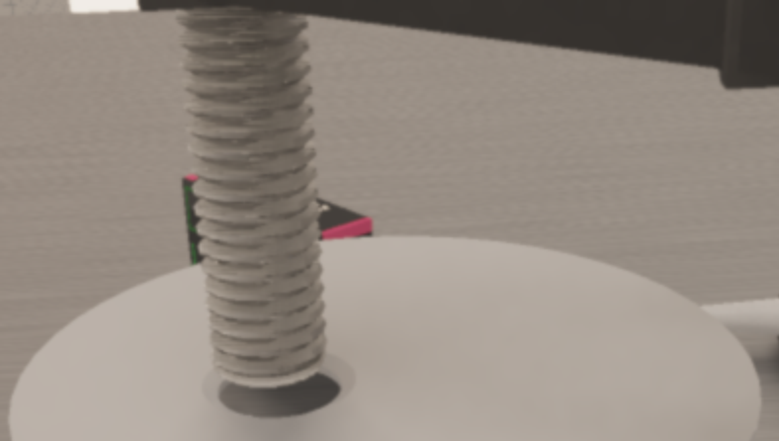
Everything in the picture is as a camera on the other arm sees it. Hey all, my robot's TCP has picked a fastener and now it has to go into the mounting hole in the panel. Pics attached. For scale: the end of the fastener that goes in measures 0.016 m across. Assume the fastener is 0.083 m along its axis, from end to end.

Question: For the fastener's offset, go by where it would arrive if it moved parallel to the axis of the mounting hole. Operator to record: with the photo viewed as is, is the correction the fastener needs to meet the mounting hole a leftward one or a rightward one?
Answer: Rightward
